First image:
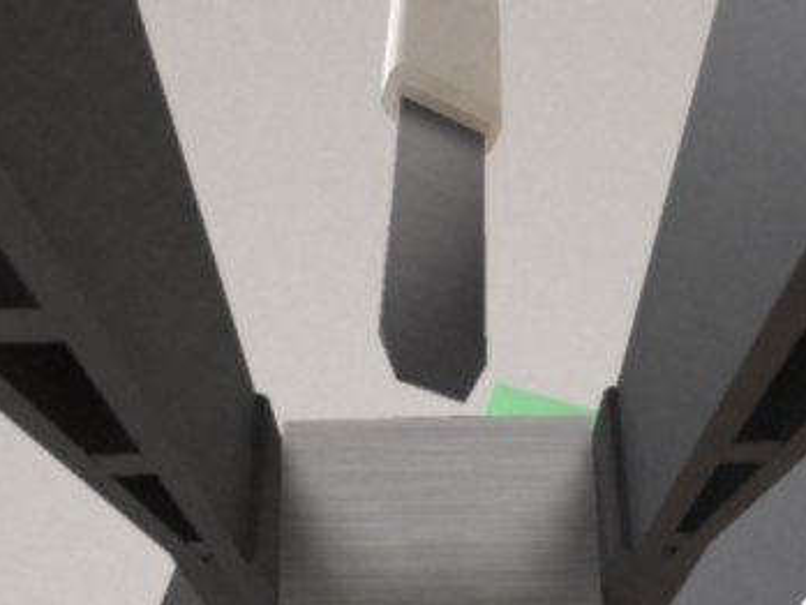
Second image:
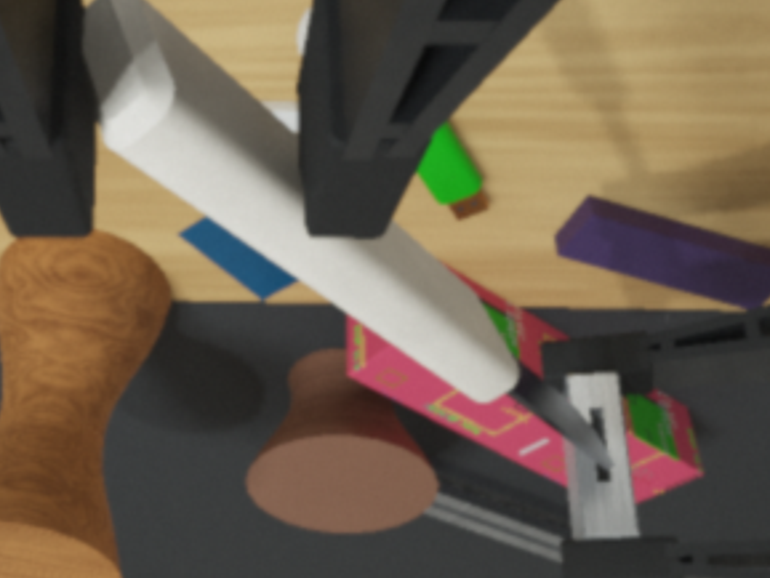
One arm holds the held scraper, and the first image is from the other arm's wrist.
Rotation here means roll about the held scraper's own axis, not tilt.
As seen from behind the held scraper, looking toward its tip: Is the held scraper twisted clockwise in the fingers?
No
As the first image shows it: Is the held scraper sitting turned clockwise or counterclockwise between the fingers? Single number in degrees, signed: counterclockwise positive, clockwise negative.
-20
